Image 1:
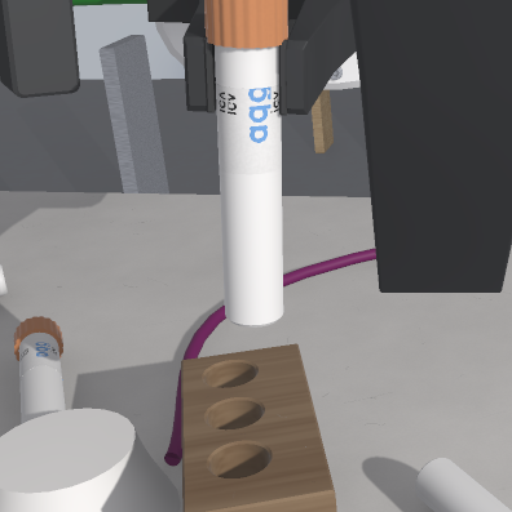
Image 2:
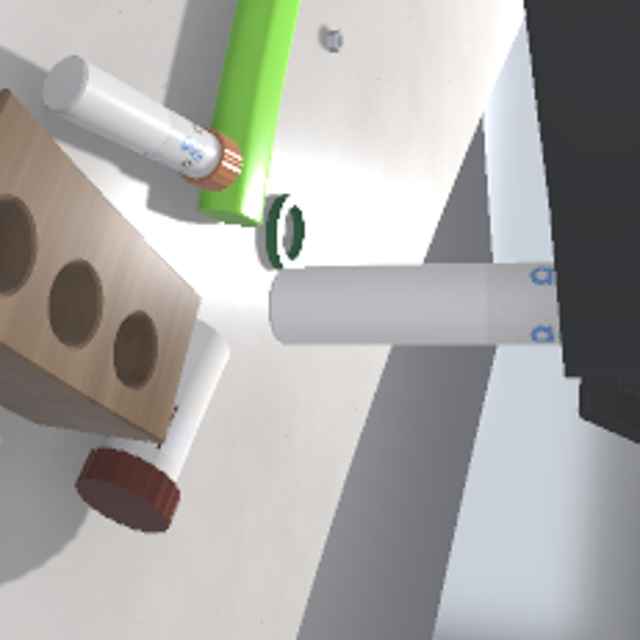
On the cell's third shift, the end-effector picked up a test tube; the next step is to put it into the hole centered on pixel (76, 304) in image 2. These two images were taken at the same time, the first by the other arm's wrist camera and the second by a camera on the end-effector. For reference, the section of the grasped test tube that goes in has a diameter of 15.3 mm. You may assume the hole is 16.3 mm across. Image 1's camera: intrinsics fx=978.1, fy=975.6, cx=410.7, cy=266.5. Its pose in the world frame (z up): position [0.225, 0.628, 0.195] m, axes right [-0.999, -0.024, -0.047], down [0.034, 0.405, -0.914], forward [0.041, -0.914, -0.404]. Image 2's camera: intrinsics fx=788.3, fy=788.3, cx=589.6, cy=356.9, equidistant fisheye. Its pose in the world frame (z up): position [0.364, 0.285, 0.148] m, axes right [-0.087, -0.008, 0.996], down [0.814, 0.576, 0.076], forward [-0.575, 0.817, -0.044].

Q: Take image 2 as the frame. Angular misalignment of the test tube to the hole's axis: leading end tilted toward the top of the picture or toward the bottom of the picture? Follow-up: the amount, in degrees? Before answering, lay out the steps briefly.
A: Leading end at (281, 306)
50 mm back along its center line: (535, 303)
If it were straight, that would be at (533, 323)
The difference has a component of 20.4 px toward the top of the picture
At about 5.45 px/mm, that's 20.4 / 5.45 = 3.7 mm
Its rear end leans asin(3.7 / 50) = 4° that way, so its leading end points toward the bottom of the picture
=> 4° down
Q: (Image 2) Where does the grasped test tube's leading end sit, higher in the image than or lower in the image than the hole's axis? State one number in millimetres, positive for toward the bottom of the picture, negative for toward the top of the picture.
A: -2.2
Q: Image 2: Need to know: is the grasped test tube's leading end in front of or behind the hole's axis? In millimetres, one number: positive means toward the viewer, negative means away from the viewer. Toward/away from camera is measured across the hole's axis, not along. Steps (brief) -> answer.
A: Image 2: leading end at (281, 306), hole at (76, 304)
Image 1: leading end at (254, 315), hole at (234, 412)
Let g be the gap along the axis, d the offset away from image 2's camera, and s the offset downward in image 2
s ≈ -2.2 mm
In image 2 it looks 40.4 mm out along the axis: 0.77 g + 0.64 d + 0.01 s = 40.4
In image 1 it looks 24.4 mm out along the axis: 0.86 g - 0.48 d - 0.19 s = 24.4
Solving: g = 37.8 mm, d = 17.7 mm
=> -17.7
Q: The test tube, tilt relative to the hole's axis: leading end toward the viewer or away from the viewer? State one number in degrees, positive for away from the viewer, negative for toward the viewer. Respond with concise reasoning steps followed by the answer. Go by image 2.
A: If it were straight, the test tube would be seen about 65° from end-on
It's seen about 68° from end-on
Its rear end leans 68 - 65 = 3° away from the viewer, so its leading end points toward the viewer
=> -3
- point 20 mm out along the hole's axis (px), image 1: (226, 352)
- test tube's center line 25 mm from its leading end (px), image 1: (252, 227)
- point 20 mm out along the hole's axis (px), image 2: (156, 310)
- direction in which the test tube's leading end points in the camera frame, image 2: [-1.00, 0.00, 0.00]
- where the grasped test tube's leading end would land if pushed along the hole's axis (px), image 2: (128, 296)
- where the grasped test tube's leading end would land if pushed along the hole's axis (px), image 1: (269, 436)
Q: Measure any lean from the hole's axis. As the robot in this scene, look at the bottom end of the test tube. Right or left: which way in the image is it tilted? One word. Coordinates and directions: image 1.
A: left
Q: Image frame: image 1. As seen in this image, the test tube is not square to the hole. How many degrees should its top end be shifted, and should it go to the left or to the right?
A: 5 degrees, to the left
